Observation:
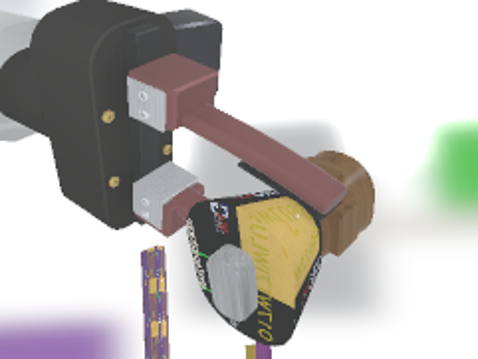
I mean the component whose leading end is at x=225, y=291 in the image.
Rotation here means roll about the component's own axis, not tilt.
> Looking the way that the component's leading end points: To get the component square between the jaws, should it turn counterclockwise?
Yes

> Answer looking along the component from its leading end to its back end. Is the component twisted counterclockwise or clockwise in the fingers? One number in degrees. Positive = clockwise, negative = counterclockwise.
-19

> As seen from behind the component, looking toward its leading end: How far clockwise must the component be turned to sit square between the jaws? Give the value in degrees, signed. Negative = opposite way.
-19

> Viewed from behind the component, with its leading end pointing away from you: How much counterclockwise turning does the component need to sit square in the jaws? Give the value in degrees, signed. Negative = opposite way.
19
